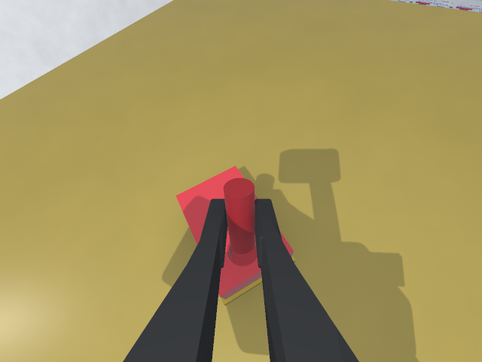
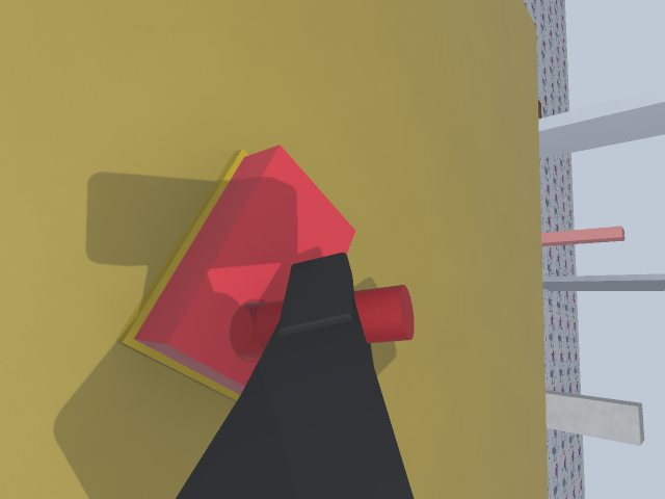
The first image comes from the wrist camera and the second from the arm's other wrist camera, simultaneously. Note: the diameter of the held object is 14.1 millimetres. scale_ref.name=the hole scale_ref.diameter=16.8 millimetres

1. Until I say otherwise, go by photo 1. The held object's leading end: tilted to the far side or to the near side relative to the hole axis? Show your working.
Leading end at (242, 243)
30 mm back along its center line: (240, 205)
If it were straight, that would be at (235, 223)
The difference has a component of 17.0 px to the far side
At about 1.96 px/mm, that's 17.0 / 1.96 = 8.7 mm
Its tail end leans asin(8.7 / 30) = 17° that way, so its leading end points to the near side
So: Near side
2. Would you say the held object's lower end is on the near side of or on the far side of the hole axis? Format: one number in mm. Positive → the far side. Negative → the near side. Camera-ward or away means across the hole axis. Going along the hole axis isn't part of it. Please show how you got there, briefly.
Photo 1: leading end at (242, 243), hole at (243, 249)
Photo 2: leading end at (268, 326), hole at (255, 330)
Let g be the gap along the axis, d the offset away from photo 1's camera, and s the offset to the right in photo 1
s ≈ 0.9 mm
In photo 1 it looks 3.2 mm out along the axis: 0.28 g + 0.96 d - 0.01 s = 3.2
In photo 2 it looks 3.8 mm out along the axis: 0.63 g + 0.41 d + 0.66 s = 3.8
Solving: g = 3.6 mm, d = 2.3 mm
So: 2.3
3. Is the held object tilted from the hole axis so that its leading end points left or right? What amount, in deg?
Left, 9°
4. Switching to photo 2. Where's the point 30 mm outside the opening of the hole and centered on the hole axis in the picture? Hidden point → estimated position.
(332, 337)
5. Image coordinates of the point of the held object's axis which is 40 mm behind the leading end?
(403, 312)
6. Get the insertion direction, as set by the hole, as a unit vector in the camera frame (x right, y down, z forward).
[-0.76, 0.07, 0.65]
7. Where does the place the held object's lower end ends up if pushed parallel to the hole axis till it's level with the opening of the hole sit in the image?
(261, 325)
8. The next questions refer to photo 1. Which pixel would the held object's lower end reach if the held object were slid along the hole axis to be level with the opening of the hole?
(243, 244)
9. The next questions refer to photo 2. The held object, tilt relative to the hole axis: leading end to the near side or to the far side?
Near side
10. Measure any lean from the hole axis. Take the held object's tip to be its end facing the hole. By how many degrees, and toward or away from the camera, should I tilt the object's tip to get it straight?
17 degrees, away from the camera.
